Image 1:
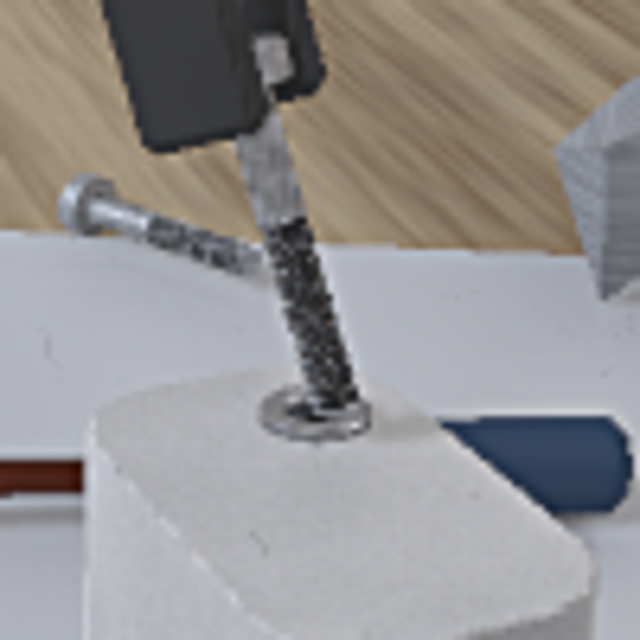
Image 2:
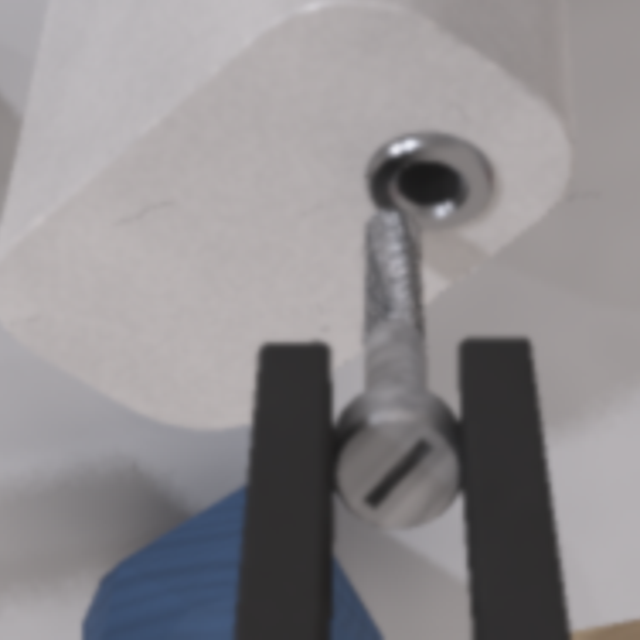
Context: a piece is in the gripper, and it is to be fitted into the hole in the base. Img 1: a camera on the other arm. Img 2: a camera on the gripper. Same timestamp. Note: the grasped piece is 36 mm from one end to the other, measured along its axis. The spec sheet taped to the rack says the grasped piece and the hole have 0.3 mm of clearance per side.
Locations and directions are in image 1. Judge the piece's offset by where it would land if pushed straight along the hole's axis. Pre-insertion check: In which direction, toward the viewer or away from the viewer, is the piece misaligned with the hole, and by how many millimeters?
Toward the viewer, 4.1 mm
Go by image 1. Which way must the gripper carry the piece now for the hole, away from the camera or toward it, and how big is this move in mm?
Away from the camera, 4.1 mm.
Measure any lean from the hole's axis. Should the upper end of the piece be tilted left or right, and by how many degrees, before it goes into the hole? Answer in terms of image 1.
Right, 18 degrees
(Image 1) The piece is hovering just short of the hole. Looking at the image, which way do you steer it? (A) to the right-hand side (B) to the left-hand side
B
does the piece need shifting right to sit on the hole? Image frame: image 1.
no
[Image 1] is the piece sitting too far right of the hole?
yes
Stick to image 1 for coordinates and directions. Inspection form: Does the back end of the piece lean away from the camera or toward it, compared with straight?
The back end leans 9° away from the camera.
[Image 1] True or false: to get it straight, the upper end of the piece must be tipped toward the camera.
True
